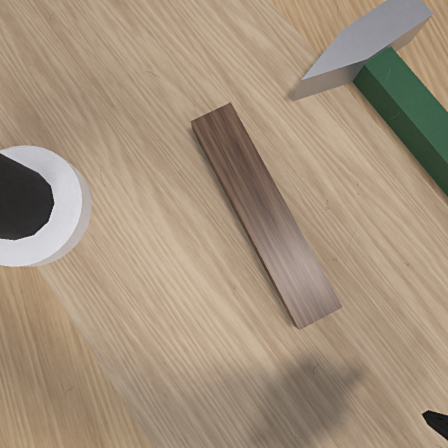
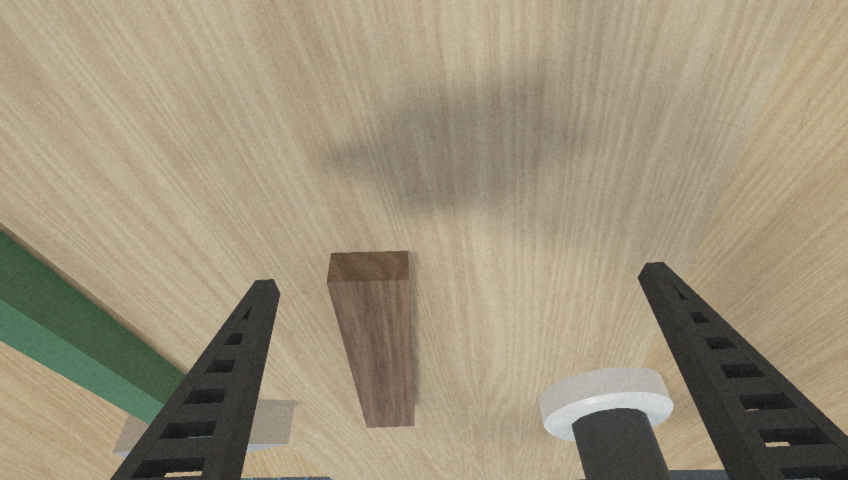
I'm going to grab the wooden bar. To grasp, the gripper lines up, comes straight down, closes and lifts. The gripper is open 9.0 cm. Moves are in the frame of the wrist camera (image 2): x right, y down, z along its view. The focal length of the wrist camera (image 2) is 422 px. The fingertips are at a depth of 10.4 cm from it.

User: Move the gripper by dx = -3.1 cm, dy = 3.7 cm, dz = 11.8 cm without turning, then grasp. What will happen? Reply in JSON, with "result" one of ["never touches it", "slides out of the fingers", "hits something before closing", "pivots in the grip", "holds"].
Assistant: {"result": "holds"}

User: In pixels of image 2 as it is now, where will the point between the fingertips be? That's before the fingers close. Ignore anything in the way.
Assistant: [381, 327]

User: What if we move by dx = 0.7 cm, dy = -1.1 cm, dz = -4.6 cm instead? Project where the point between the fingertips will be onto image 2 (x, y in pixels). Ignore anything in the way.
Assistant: [540, 231]

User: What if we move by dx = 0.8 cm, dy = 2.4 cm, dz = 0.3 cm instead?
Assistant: [489, 371]

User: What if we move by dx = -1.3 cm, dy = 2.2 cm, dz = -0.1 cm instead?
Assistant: [408, 367]

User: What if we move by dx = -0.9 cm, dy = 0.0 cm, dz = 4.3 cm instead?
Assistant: [425, 267]

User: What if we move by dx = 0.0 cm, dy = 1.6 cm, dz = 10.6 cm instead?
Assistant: [442, 291]

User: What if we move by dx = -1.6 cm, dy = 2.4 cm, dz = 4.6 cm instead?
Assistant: [404, 333]

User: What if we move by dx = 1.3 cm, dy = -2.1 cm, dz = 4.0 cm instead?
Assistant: [488, 205]

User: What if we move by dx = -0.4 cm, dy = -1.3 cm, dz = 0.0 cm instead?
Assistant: [445, 224]
